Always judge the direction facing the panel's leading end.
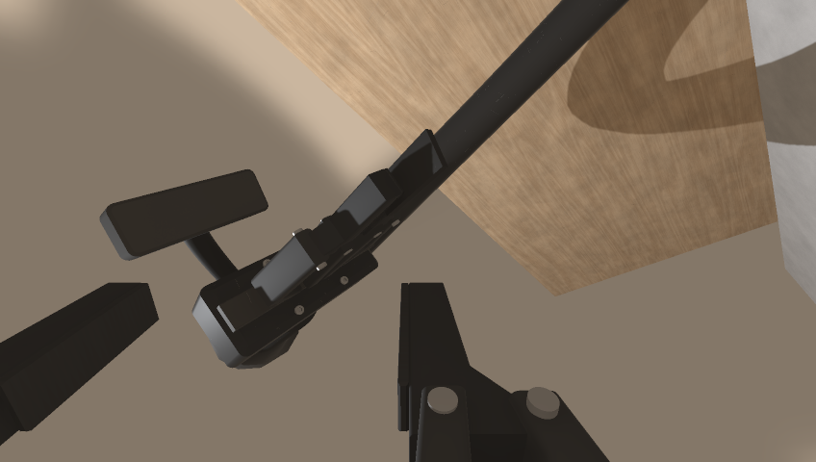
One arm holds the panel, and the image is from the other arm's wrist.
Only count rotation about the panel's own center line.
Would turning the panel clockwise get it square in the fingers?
no
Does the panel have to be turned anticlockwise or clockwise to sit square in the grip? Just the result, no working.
anticlockwise
